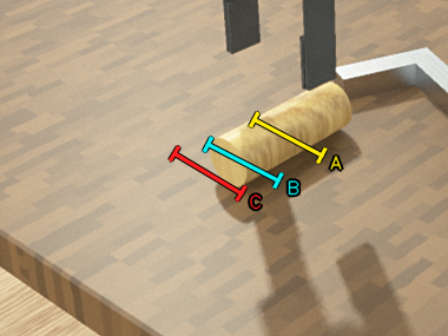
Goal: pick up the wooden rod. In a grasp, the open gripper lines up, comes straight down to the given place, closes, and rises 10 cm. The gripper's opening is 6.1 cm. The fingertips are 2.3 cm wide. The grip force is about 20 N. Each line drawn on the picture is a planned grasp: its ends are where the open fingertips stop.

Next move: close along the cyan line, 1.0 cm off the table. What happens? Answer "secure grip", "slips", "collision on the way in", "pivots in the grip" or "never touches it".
secure grip
